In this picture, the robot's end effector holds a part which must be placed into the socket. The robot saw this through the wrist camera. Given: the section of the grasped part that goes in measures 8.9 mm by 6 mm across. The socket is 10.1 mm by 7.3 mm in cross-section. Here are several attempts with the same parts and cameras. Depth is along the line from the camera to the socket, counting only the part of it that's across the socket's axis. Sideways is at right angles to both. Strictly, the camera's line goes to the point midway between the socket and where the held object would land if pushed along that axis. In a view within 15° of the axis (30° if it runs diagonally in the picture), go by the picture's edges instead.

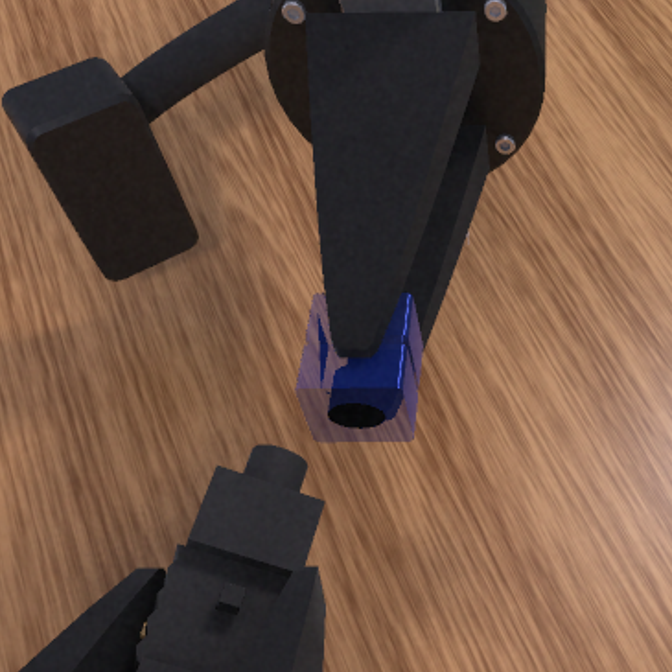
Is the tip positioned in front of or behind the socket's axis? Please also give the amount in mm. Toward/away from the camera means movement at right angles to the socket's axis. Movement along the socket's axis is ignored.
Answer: 8 mm in front
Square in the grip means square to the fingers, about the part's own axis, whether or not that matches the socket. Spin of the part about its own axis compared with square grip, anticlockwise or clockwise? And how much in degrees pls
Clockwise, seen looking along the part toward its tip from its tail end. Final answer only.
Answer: 25° clockwise
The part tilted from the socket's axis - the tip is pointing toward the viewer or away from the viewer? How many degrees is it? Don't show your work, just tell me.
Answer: 3° toward
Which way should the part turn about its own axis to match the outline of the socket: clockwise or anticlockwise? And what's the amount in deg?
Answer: 25° anticlockwise
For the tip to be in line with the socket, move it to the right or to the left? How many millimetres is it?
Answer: 11 mm right
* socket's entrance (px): (356, 416)

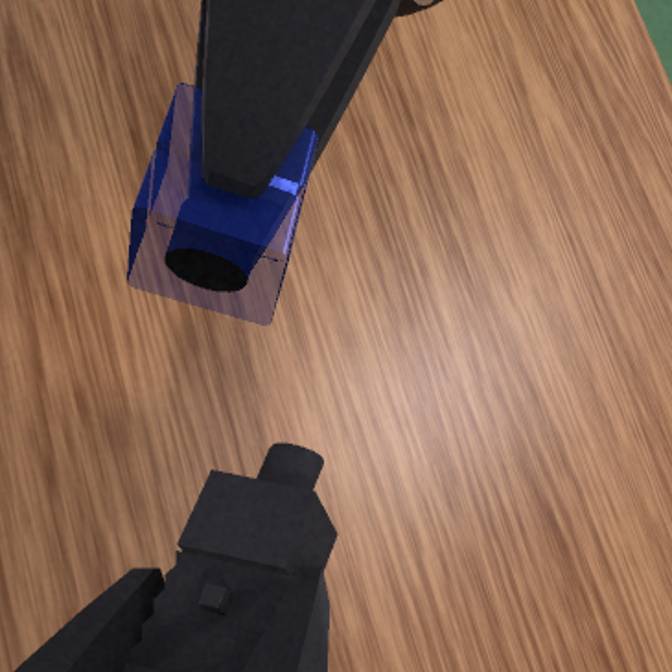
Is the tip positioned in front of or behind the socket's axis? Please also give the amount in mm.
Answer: 30 mm behind
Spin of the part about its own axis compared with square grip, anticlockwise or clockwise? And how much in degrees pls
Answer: 0°
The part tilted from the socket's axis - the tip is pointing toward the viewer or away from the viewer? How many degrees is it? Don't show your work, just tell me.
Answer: 6° toward
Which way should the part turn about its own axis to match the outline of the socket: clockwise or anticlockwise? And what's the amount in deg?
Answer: 25° clockwise
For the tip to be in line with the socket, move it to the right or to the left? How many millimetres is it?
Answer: 17 mm left
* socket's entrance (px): (206, 270)

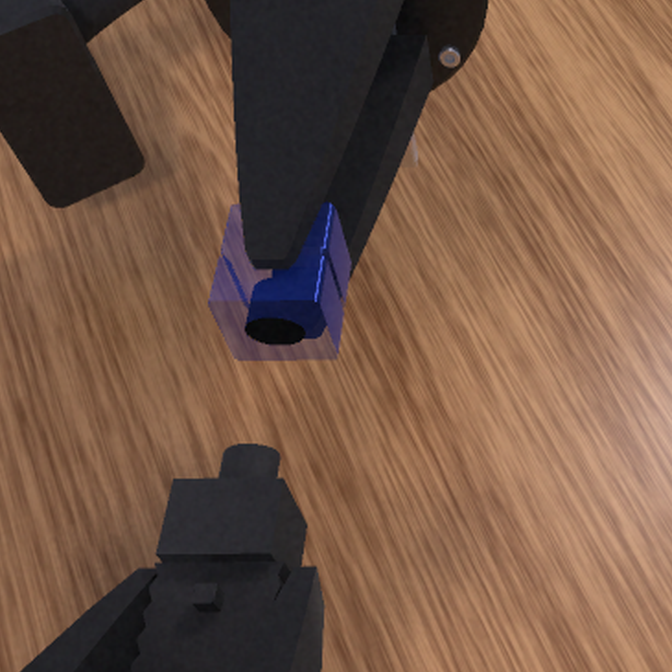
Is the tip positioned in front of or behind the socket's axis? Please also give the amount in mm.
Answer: 0 mm
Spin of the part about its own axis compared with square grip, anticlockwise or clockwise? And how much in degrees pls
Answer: 0°
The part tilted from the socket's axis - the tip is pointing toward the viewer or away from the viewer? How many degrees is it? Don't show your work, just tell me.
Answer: 0°
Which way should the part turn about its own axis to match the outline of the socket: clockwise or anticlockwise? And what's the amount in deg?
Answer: 0°
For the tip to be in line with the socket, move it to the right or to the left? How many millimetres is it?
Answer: 0 mm
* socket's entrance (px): (275, 331)

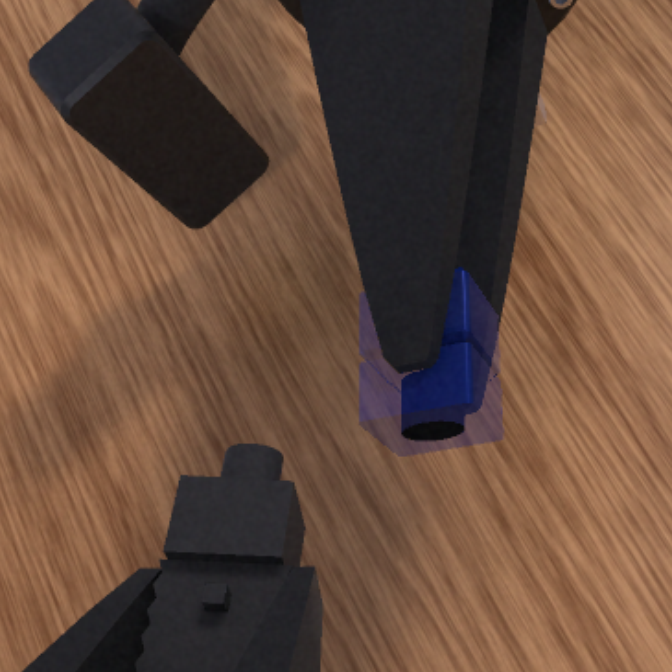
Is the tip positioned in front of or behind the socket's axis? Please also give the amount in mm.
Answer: 9 mm behind
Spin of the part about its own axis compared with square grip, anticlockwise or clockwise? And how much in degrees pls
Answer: 7° clockwise
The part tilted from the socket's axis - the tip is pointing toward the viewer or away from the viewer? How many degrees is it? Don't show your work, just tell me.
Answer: 10° away
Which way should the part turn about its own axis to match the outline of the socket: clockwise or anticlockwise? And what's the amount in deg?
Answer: 22° anticlockwise
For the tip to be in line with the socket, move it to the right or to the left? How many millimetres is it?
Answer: 27 mm right
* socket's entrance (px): (433, 431)

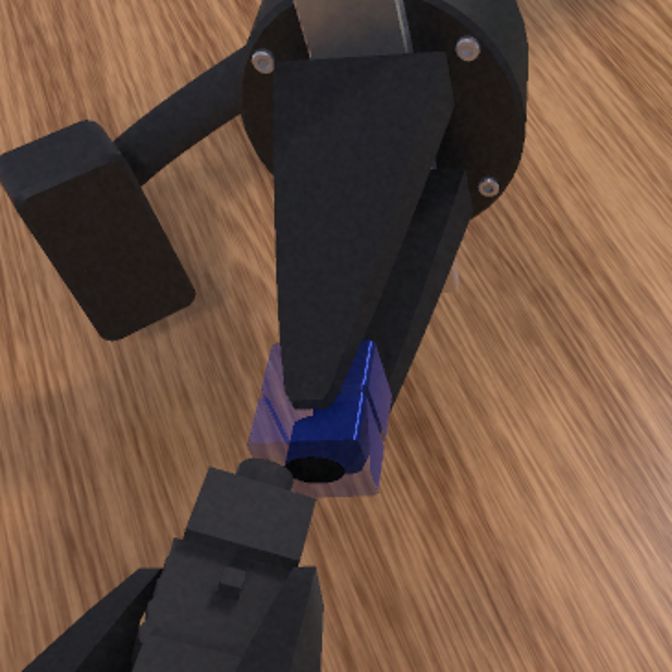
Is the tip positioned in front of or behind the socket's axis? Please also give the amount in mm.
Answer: 2 mm in front
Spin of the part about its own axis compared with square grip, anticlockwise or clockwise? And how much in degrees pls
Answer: 25° clockwise
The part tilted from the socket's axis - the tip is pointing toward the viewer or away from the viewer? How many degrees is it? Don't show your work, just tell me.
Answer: 8° away
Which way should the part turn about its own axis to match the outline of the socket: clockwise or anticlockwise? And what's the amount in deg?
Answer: 29° anticlockwise
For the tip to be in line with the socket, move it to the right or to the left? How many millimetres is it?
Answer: 7 mm right
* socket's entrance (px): (314, 470)

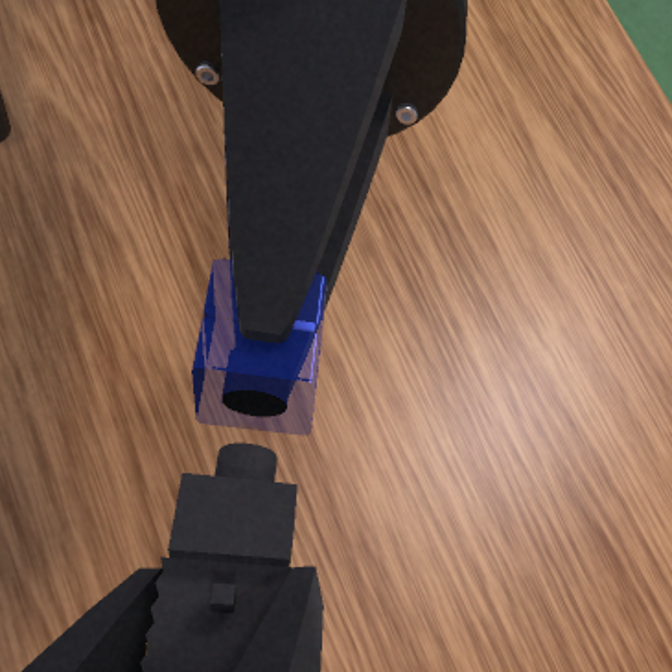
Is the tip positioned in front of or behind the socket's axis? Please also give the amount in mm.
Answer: 0 mm
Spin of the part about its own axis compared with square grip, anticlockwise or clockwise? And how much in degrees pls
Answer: 16° clockwise
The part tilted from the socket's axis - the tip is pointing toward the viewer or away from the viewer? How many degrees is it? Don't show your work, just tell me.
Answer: 0°
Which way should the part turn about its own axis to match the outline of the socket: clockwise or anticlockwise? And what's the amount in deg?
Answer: 0°
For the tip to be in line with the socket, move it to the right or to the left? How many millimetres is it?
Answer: 0 mm
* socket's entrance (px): (254, 403)

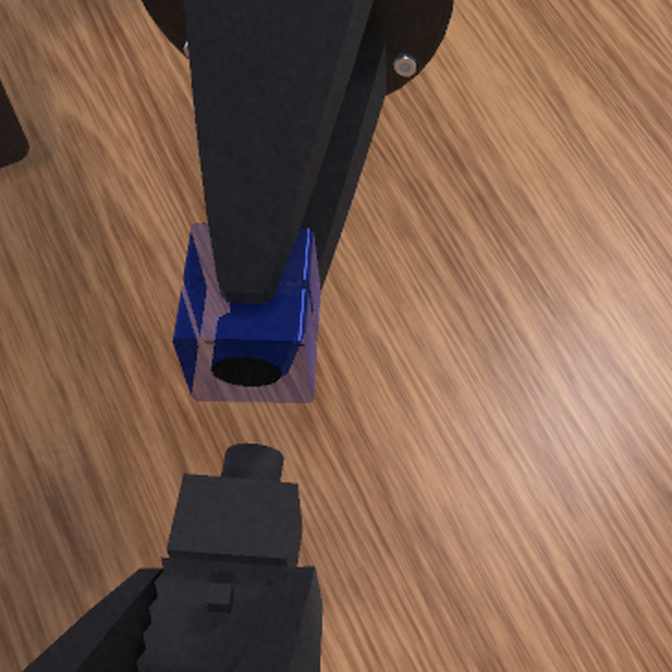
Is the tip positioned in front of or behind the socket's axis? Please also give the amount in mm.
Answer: 11 mm behind
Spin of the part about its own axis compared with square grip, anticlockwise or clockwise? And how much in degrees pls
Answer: 11° clockwise
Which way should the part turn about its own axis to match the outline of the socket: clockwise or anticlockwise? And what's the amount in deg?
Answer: 3° anticlockwise
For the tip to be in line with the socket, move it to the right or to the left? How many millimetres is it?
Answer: 3 mm left
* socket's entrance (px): (246, 372)

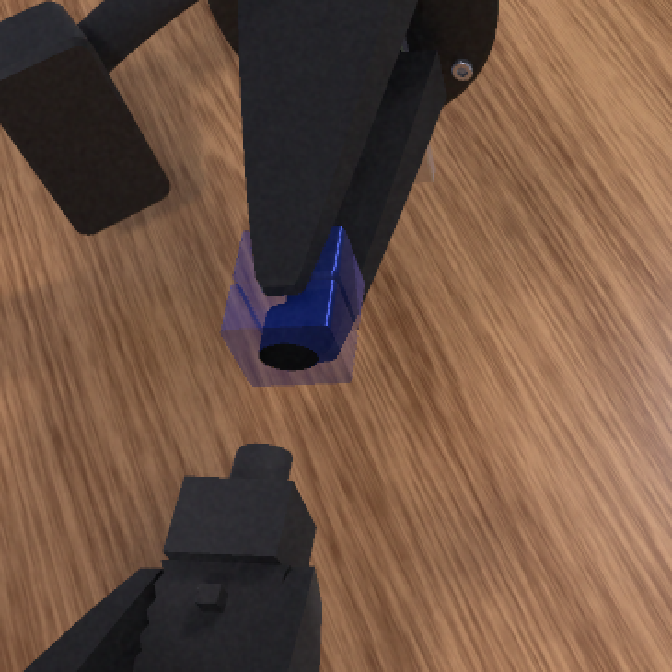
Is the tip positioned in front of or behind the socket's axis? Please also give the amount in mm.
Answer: 2 mm in front
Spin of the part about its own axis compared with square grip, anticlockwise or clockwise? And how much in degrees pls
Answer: 0°
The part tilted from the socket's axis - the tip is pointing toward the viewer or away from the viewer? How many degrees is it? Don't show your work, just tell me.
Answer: 1° toward
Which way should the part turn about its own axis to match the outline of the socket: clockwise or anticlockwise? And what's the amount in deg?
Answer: 3° anticlockwise
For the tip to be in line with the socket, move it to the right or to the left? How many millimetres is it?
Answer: 1 mm right
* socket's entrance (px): (288, 357)
